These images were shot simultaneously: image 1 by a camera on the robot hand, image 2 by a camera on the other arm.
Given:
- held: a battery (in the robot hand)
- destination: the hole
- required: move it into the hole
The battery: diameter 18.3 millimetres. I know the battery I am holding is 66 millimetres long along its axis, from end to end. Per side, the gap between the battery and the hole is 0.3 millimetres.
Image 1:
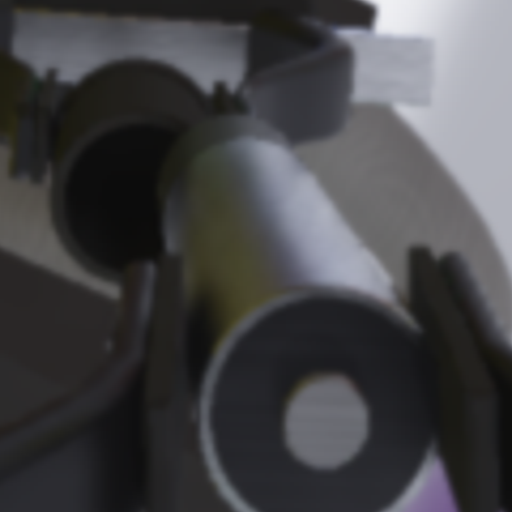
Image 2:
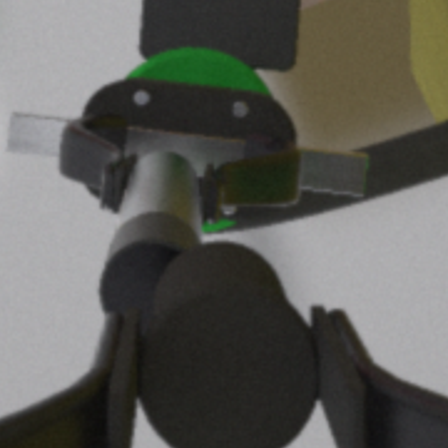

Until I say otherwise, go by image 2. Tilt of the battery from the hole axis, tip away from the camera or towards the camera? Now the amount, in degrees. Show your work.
Tip at (152, 291)
50 mm back along its center line: (161, 202)
If it were straight, that would be at (162, 215)
The difference has a component of 12.9 px towards the camera
At about 4.18 px/mm, that's 12.9 / 4.18 = 3.1 mm
Its rear end leans asin(3.1 / 50) = 4° that way, so its tip points away from the camera
So: away, 4°
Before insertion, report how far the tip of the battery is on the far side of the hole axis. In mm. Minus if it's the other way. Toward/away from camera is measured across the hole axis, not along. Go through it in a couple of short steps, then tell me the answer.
Image 2: tip at (152, 291), hole at (220, 305)
Image 1: tip at (231, 188), hole at (138, 198)
Let g be the gap along the axis, d the offset away from image 2's camera, and s the offset to the right in image 2
s ≈ -11.4 mm
In image 2 it looks 3.6 mm out along the axis: 0.36 g - 0.93 d - 0.11 s = 3.6
In image 1 it looks -0.3 mm out along the axis: 0.31 g + 0.94 d - 0.14 s = -0.3
Solving: g = 0.7 mm, d = -2.2 mm
So: -2.2
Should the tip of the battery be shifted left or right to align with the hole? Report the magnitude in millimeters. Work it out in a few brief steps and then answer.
Tip at (152, 291), hole at (220, 305)
Gap along the axis ≈ 0.7 mm
Pushed straight in, it lands at (152, 293)
Its miss has a component of 67.8 px left
Scale that way ≈ 5.93 px/mm
Offset = 67.8 / 5.93 = 11.4 mm
So: right, 11.4 mm
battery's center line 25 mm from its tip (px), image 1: (255, 248)
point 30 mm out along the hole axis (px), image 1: (144, 295)
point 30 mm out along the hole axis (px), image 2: (213, 250)
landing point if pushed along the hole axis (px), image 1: (231, 186)
